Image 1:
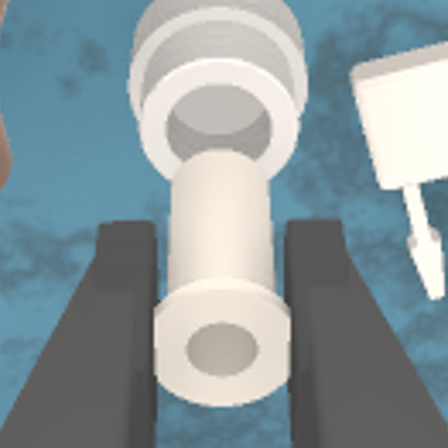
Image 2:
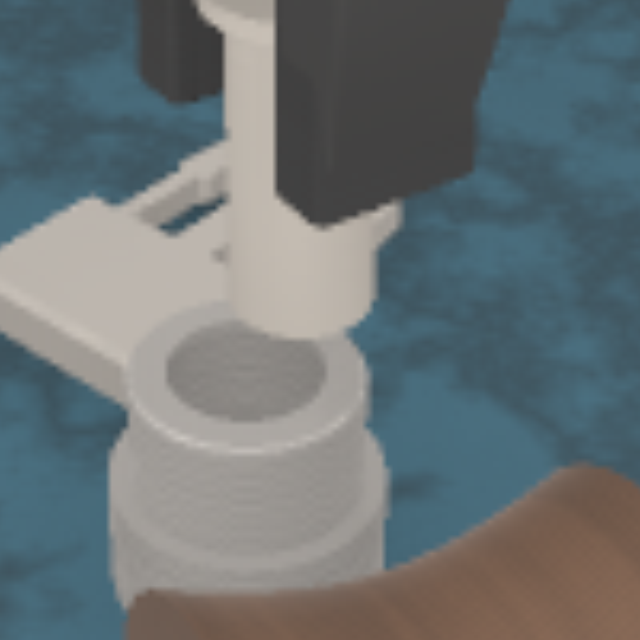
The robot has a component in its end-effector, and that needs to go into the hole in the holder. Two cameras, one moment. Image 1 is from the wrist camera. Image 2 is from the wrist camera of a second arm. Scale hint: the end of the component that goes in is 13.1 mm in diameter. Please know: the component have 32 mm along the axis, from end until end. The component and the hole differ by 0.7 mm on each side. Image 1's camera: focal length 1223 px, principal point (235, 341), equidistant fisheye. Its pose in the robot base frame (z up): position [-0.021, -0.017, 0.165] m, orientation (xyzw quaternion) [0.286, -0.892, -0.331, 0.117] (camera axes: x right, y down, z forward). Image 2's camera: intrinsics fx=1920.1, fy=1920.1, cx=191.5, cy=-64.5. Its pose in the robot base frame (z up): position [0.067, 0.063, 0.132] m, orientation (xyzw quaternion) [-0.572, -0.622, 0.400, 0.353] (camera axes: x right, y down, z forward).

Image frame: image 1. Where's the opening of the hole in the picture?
(218, 130)

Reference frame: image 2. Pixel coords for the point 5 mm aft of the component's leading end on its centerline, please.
(300, 247)

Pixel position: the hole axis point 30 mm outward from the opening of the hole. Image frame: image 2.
(243, 77)

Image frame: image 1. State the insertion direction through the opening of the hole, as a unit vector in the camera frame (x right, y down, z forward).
[-0.02, -0.66, 0.75]

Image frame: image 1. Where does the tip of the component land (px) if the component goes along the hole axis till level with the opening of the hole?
(219, 166)

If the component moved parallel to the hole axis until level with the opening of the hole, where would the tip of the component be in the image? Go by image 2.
(300, 347)

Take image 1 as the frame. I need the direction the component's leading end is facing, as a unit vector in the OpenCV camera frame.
[-0.02, -0.66, 0.75]

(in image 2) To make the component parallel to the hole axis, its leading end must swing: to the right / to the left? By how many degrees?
0 degrees

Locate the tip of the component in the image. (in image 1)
(219, 190)

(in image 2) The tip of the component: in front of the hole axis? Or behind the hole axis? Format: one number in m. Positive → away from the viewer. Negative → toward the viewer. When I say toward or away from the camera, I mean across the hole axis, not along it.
0.0032

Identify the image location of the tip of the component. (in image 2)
(300, 293)

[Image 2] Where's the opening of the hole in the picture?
(246, 369)

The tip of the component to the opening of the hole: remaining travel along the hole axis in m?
0.0059 m

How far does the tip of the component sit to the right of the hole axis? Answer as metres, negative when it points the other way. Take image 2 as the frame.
0.0049

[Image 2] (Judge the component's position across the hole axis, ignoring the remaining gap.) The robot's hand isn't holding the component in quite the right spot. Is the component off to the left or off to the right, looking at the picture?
It's off to the right.
